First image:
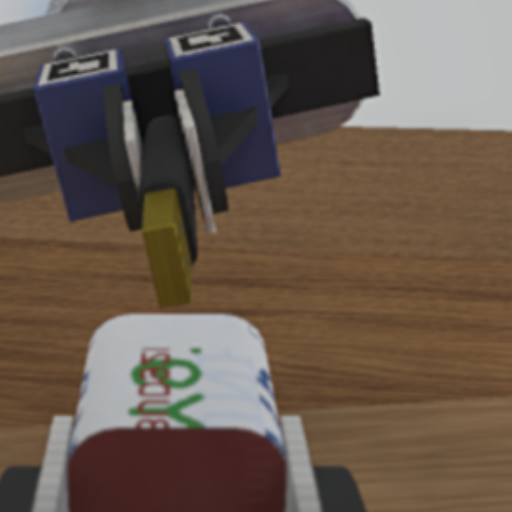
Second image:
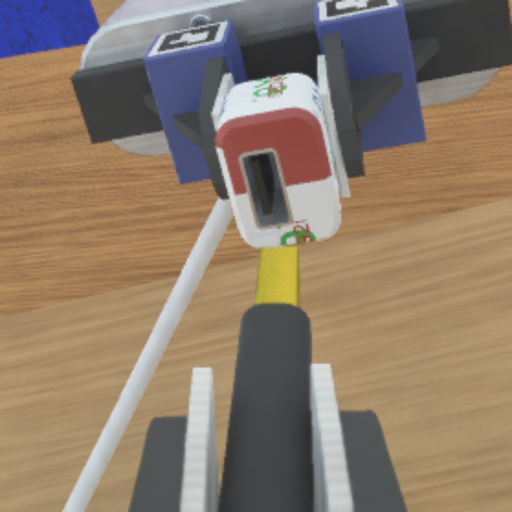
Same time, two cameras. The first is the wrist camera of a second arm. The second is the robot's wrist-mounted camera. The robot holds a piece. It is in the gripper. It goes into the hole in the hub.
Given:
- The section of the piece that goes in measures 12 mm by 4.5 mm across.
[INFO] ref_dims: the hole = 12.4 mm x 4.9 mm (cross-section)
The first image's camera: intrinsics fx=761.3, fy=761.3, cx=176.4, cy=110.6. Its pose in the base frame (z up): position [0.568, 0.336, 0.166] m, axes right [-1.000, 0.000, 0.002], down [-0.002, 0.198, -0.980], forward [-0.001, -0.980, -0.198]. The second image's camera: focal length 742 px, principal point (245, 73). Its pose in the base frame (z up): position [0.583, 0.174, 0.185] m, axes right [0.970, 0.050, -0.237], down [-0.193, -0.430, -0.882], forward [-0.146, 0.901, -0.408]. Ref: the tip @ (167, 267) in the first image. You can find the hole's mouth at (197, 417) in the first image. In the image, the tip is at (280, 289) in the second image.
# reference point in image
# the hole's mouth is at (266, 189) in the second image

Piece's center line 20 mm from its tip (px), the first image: (168, 204)
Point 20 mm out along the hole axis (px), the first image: (193, 306)
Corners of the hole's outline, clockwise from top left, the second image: (241, 156), (273, 151), (290, 221), (259, 226)
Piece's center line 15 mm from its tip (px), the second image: (276, 382)
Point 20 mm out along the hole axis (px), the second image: (259, 265)
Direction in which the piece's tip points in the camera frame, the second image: [0.07, -0.34, 0.94]
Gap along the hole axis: 27.5 mm
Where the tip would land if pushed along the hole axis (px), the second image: (285, 179)
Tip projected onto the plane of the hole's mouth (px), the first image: (163, 407)
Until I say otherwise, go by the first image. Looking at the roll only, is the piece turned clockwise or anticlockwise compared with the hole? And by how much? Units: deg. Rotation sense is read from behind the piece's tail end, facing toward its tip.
11° clockwise
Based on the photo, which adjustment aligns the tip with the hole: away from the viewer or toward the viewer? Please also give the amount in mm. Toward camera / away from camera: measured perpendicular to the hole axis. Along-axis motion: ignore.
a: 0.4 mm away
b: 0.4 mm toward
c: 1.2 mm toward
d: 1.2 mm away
d
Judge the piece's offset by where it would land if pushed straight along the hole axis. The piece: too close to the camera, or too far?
Too close
